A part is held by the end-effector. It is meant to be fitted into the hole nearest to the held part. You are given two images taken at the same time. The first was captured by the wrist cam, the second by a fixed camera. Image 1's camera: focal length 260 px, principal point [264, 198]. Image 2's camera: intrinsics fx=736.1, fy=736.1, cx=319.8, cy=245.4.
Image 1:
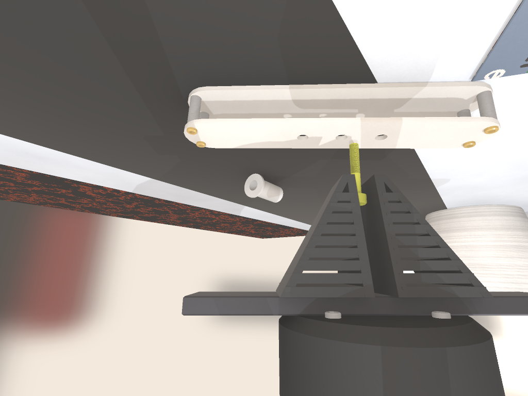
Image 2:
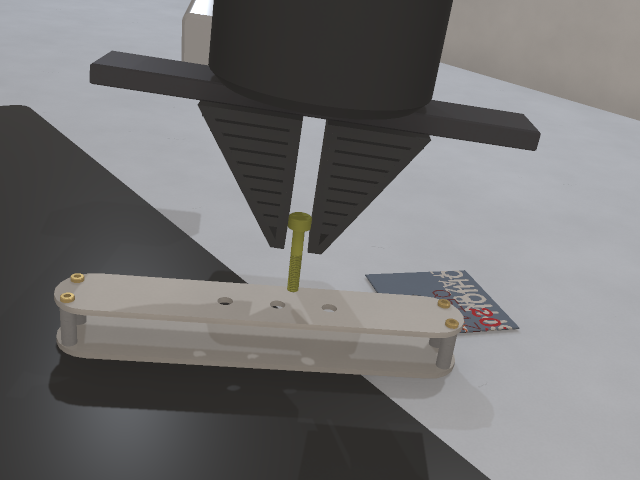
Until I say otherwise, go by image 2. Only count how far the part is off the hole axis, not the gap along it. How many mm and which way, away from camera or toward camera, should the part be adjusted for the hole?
2.7 mm toward the camera.

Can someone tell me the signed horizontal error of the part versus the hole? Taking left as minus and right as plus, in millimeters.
+4.5 mm
